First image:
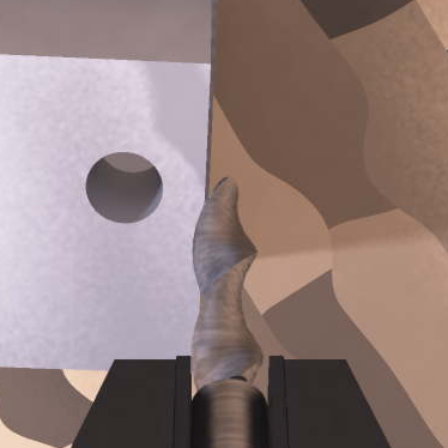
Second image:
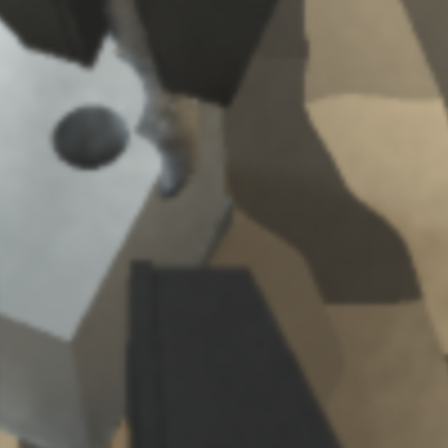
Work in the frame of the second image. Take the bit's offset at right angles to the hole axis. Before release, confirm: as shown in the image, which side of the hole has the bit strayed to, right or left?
Right
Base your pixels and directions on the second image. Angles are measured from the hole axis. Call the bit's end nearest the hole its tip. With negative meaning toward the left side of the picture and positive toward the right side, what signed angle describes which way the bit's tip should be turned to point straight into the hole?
-3.8°
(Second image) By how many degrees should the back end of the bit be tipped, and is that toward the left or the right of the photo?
3.8°, toward the right.
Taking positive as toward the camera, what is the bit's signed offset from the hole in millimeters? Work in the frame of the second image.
+8.2 mm
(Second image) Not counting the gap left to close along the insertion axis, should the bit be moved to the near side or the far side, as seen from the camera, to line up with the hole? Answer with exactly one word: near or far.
far
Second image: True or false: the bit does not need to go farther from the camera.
False
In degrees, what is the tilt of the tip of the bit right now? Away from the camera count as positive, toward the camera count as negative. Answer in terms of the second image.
+8.3°
